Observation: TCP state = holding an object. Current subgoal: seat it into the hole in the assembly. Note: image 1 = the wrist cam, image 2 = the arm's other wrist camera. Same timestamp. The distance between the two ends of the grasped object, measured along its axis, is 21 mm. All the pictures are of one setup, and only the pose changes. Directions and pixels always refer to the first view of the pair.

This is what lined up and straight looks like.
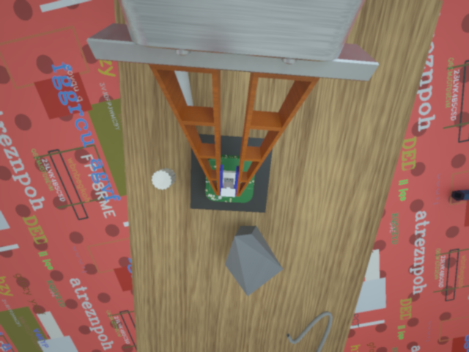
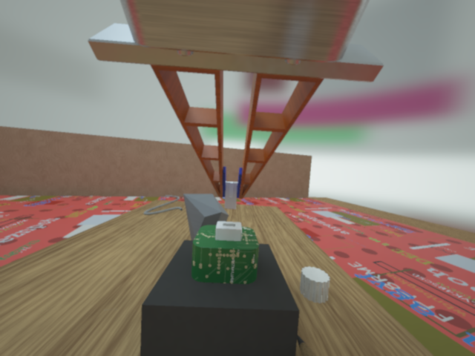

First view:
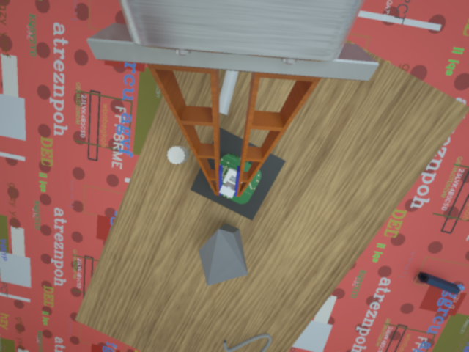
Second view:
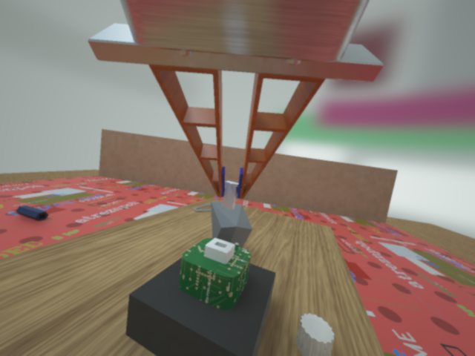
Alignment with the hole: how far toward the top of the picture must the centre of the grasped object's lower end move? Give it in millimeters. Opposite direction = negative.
-0.9
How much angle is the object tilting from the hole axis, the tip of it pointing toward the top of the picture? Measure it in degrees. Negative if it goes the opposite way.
-1
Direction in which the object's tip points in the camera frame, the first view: [0.09, -0.16, 0.98]

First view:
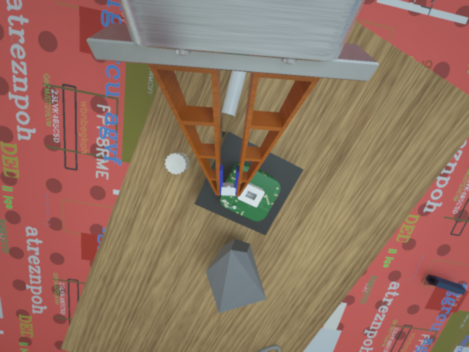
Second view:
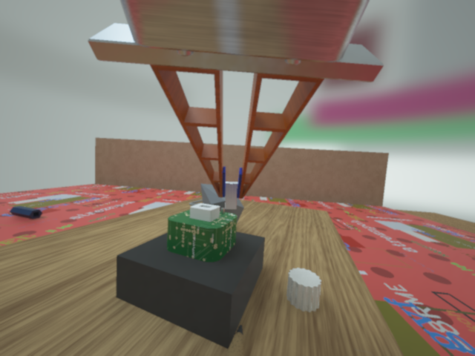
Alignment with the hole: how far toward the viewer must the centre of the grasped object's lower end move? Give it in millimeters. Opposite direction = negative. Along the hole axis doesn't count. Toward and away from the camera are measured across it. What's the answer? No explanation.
-12.5
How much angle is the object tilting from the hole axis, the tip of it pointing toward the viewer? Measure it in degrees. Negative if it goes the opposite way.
-4
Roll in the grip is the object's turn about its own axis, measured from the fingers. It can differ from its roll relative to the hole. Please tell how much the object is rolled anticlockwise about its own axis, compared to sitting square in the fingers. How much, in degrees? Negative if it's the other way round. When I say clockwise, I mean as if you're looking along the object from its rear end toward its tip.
0
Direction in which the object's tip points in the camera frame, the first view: [-0.05, -0.15, 0.99]

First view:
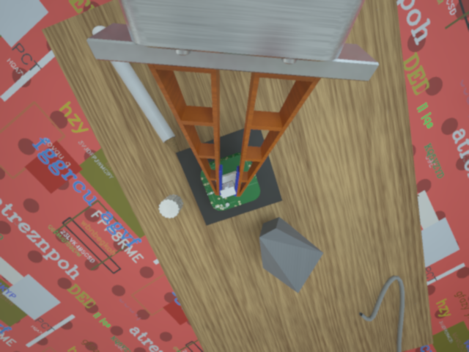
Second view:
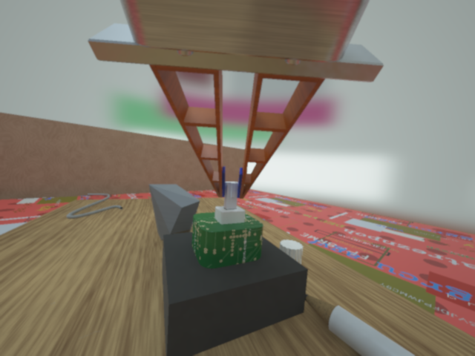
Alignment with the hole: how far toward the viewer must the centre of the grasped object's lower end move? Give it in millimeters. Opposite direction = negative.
0.0
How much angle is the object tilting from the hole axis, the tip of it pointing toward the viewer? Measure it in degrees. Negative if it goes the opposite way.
0
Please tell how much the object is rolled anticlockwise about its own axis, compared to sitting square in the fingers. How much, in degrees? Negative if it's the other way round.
23
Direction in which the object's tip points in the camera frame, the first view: [-0.01, -0.21, 0.98]

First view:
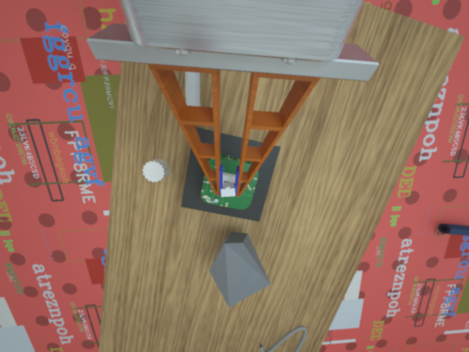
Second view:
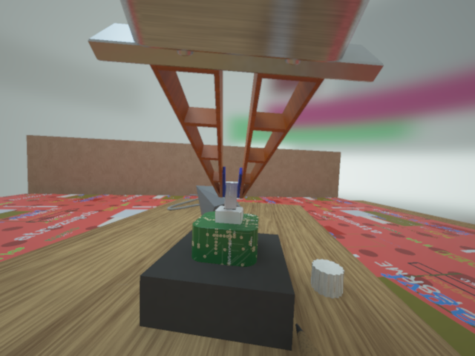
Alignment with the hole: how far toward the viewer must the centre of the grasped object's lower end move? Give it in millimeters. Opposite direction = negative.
-0.1
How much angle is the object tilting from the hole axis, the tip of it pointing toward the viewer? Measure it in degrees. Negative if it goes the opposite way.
-1
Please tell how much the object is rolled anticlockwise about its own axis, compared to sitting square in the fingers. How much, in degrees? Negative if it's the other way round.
7
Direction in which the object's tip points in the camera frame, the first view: [-0.02, -0.22, 0.97]
